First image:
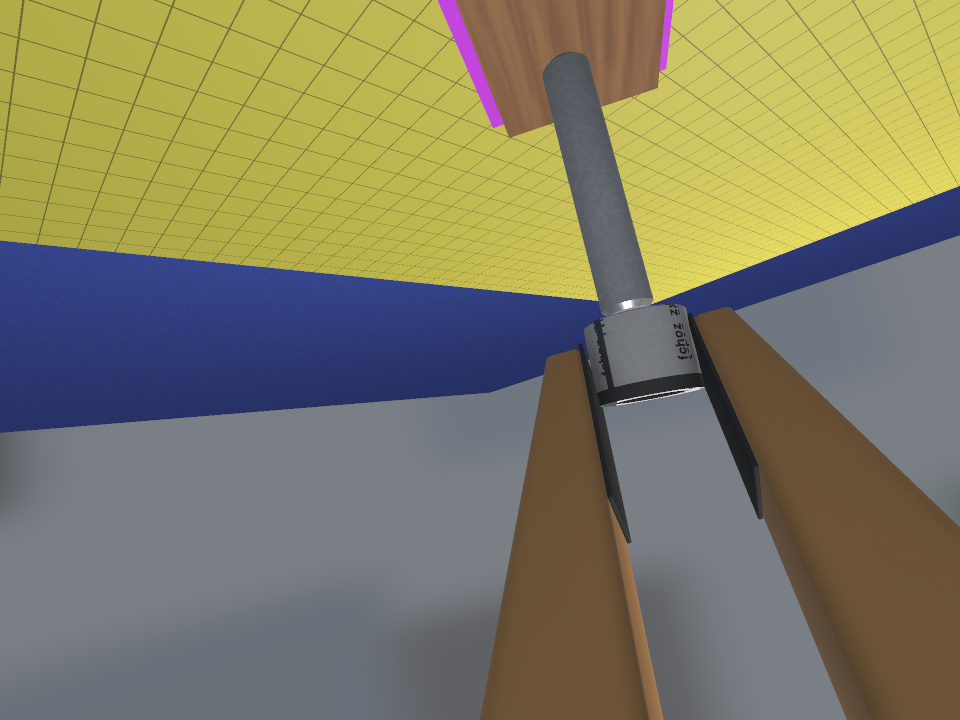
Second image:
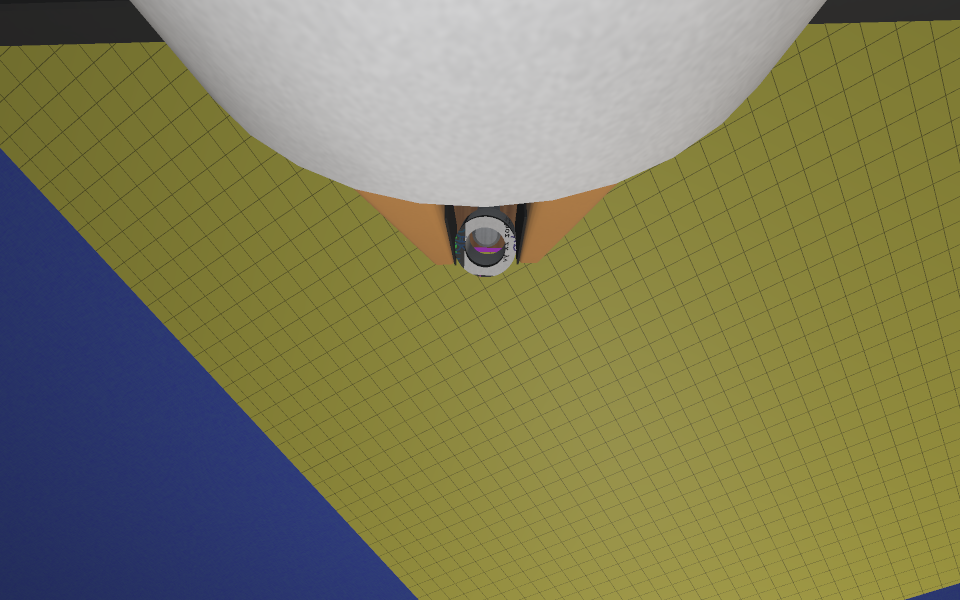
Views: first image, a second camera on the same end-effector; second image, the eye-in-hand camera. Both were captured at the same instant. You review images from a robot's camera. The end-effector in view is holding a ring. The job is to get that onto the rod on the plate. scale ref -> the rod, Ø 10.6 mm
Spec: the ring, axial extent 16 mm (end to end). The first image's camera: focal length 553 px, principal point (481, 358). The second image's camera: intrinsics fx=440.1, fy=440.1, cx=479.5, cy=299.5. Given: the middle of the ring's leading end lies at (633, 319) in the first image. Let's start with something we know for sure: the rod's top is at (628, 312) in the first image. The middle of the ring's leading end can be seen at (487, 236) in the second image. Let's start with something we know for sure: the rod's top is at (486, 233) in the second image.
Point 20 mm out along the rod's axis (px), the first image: (654, 408)
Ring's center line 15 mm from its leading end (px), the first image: (649, 391)
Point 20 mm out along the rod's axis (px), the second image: (485, 247)
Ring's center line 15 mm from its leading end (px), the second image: (485, 246)
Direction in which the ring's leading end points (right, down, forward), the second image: [0.07, -0.37, 0.93]
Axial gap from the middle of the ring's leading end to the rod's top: 1.5 mm
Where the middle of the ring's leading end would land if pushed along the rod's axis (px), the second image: (487, 235)
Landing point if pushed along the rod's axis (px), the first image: (631, 312)

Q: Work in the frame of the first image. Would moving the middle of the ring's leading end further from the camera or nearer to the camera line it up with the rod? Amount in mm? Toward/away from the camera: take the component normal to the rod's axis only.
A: Nearer, 0.6 mm

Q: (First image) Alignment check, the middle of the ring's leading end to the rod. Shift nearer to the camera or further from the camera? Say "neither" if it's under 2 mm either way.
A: neither

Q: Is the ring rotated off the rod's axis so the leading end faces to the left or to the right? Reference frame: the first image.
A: Right

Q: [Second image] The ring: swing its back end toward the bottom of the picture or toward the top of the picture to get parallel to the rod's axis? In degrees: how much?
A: Up, 0.1°
